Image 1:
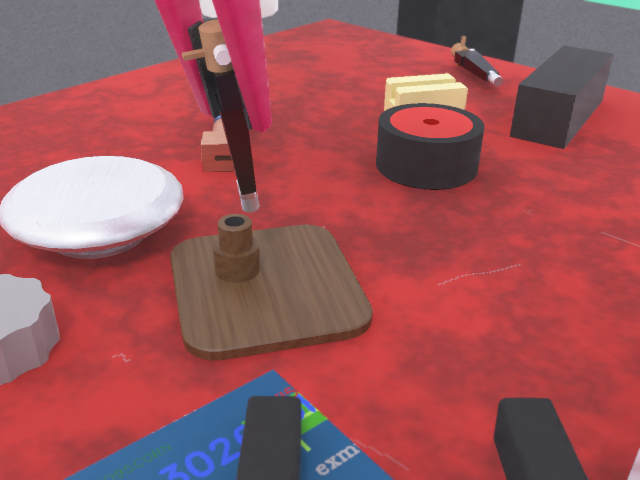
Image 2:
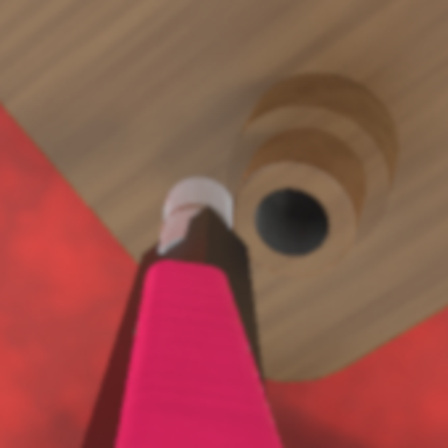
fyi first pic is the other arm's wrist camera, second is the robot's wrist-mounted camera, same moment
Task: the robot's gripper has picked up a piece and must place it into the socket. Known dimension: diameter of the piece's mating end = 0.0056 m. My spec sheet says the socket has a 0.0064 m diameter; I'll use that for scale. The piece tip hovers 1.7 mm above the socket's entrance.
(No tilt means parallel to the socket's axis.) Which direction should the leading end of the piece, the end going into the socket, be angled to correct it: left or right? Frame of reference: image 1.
left
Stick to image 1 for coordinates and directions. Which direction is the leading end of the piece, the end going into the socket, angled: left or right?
right
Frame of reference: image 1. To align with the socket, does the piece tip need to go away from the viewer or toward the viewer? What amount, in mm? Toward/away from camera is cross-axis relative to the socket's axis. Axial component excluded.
5.6 mm toward
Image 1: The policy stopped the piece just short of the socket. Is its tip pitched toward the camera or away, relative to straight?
Its tip is pitched away from the camera.
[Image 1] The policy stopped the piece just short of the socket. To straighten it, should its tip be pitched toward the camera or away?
Its tip should be pitched toward the camera.
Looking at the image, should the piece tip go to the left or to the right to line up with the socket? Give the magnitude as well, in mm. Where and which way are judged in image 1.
5.3 mm left
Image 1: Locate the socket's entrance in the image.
(234, 221)
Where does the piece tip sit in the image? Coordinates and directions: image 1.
(250, 207)
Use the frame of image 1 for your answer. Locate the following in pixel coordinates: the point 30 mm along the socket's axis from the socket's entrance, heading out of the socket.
(229, 132)
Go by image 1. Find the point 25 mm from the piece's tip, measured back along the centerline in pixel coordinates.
(237, 140)
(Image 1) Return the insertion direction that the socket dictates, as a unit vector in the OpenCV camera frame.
[-0.02, 0.85, 0.52]
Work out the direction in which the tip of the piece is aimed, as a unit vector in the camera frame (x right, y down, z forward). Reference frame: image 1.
[0.09, 0.77, 0.63]
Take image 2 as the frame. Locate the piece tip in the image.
(199, 206)
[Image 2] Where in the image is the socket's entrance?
(291, 222)
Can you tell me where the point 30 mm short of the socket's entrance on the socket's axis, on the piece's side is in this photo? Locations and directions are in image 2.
(220, 412)
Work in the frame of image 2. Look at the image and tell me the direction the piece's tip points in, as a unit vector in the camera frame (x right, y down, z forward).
[0.13, -0.38, 0.92]
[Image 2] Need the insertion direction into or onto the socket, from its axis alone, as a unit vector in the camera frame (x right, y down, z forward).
[0.29, -0.34, 0.90]
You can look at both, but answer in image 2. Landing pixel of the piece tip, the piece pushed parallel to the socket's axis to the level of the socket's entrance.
(203, 198)
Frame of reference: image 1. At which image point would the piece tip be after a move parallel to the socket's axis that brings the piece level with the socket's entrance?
(251, 212)
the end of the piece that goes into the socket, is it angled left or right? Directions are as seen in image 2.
left
